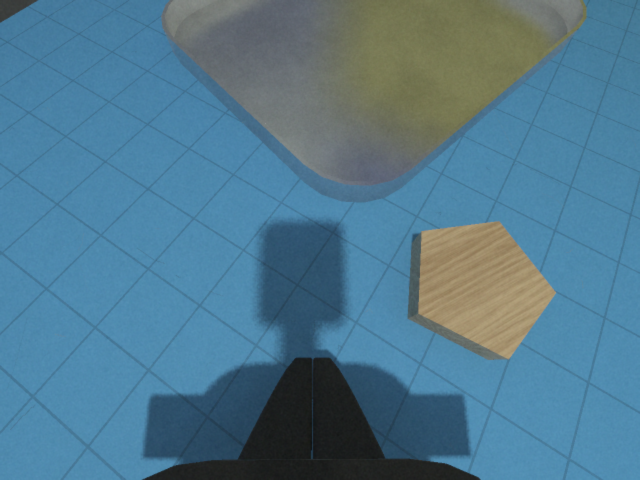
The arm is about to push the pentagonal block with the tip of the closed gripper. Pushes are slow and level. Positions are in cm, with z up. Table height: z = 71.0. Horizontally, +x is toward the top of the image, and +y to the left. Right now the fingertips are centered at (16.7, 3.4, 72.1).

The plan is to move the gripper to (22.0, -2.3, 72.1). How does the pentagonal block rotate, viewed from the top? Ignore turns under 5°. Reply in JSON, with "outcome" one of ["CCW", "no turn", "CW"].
{"outcome": "CW"}
